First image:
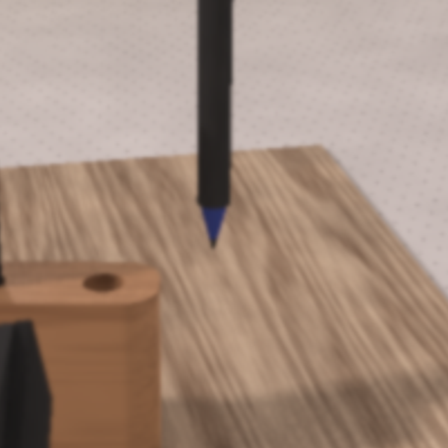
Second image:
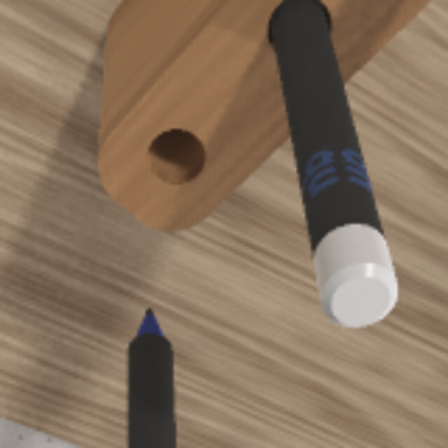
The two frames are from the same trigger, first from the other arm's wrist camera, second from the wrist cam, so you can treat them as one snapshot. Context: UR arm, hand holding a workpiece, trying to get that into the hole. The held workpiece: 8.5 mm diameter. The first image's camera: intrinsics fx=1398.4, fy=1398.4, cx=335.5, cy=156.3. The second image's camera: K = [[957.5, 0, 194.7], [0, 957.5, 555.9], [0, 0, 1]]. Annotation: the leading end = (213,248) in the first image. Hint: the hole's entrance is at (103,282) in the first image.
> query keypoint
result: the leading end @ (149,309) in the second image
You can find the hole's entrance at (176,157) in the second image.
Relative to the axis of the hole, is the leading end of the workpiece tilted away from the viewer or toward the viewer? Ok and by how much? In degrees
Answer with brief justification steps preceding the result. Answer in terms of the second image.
Leading end at (149,309)
30 mm back along its center line: (151,417)
If it were straight, that would be at (149,415)
The difference has a component of 1.5 px away from the viewer
At about 4.24 px/mm, that's 1.5 / 4.24 = 0.4 mm
Its tail end leans asin(0.4 / 30) = 1° that way, so its leading end points toward the viewer
Answer: Toward, 1°
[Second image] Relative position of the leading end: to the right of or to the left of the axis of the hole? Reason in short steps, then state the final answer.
Leading end at (149,309), hole at (176,157)
Gap along the axis ≈ 1.7 mm
Pushed straight in, it lands at (149,304)
Its miss has a component of 28.9 px to the left
Scale that way ≈ 5.46 px/mm
Offset = 28.9 / 5.46 = 5.3 mm
Answer: Left
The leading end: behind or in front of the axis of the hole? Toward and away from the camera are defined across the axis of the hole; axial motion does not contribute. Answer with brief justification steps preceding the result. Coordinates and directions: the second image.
The second image: leading end at (149,309), hole at (176,157)
The first image: leading end at (213,248), hole at (103,282)
Let g be the gap along the axis, d the offset away from the second image's camera, and s the offset to the right in the second image
s ≈ -5.3 mm
In the second image it looks 27.1 mm out along the axis: 0.48 g + 0.88 d + 0.03 s = 27.1
In the first image it looks 7.5 mm out along the axis: 0.9 g + 0.26 d + 0.36 s = 7.5
Solving: g = 1.8 mm, d = 30.0 mm
Answer: Behind
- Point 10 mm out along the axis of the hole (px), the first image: (102,244)
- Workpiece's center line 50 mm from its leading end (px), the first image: (214,57)
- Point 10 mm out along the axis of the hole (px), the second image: (177,189)
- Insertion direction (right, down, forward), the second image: [-0.03, -0.78, 0.63]
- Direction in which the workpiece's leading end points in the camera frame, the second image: [-0.04, -0.79, 0.62]
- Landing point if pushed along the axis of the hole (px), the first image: (213,254)
